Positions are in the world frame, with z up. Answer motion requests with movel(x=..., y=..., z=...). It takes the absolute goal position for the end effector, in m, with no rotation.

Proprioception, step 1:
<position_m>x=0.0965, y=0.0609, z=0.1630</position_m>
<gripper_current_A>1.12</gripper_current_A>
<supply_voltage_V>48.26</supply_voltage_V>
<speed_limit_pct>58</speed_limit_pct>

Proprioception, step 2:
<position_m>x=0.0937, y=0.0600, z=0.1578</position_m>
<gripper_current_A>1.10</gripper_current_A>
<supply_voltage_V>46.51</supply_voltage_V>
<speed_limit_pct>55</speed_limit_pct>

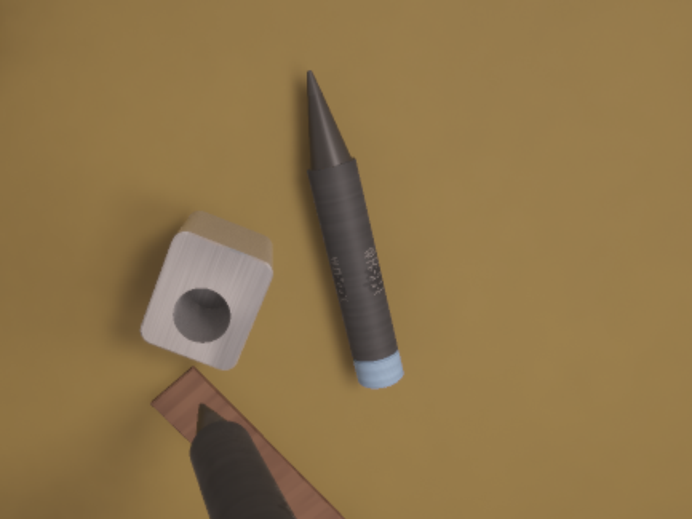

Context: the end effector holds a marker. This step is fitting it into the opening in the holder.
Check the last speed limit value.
55%
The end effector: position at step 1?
x=0.0965, y=0.0609, z=0.1630
